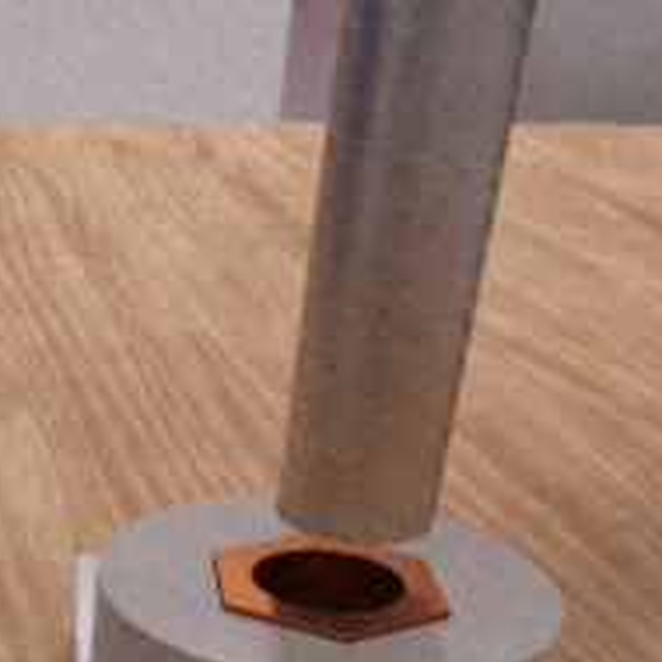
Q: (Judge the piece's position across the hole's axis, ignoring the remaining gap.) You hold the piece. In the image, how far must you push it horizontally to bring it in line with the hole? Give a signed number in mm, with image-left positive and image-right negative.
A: +2.6 mm

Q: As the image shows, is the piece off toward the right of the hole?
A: Yes

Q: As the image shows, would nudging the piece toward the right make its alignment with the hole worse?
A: Yes

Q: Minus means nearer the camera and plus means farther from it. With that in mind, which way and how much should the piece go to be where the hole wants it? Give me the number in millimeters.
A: -3.1 mm

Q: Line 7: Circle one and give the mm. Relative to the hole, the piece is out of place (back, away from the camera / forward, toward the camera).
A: Back, away from the camera, 3.1 mm

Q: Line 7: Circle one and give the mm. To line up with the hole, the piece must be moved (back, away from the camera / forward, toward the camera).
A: Forward, toward the camera, 3.1 mm
